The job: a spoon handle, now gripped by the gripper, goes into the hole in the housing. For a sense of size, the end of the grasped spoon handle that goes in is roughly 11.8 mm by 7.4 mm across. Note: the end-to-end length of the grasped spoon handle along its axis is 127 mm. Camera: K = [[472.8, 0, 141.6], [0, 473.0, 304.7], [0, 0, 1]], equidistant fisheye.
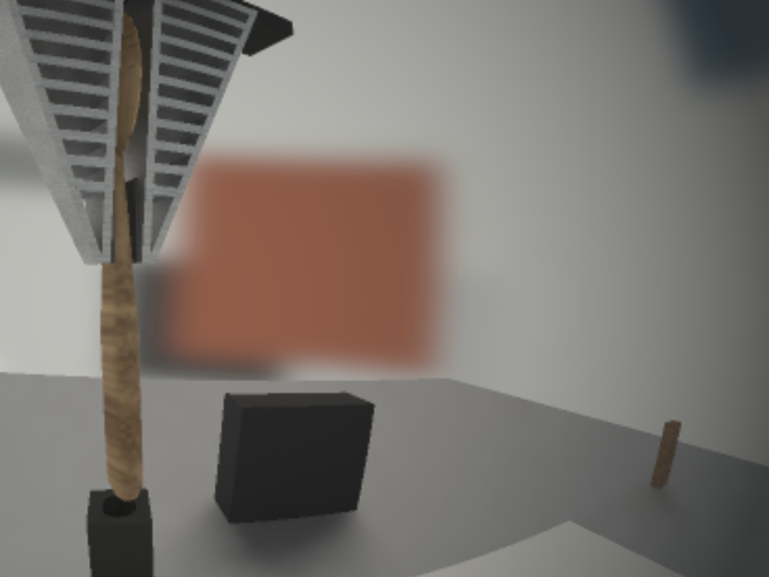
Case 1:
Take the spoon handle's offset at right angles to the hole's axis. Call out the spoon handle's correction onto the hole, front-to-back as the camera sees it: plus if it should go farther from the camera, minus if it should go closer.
+5 mm
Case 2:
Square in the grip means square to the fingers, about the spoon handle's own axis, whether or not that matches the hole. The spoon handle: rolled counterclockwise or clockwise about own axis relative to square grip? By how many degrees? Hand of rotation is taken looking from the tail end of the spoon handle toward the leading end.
0 deg
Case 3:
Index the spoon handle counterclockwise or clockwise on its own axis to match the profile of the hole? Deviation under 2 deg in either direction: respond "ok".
clockwise
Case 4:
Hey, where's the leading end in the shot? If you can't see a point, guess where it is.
[125, 495]
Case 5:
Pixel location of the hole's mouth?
[119, 505]
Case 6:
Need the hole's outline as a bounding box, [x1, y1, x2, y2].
[102, 495, 135, 517]
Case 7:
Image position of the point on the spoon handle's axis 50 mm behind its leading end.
[118, 304]
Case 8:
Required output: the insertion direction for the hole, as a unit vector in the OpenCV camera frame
[0.03, 1.00, 0.06]
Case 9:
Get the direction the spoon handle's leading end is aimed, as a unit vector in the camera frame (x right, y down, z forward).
[0.03, 1.00, 0.06]
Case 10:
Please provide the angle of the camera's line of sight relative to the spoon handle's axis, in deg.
64 deg
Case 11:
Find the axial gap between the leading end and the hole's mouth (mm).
5 mm
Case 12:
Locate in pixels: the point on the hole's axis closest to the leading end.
[118, 488]
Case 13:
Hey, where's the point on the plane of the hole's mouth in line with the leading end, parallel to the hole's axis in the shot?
[126, 512]
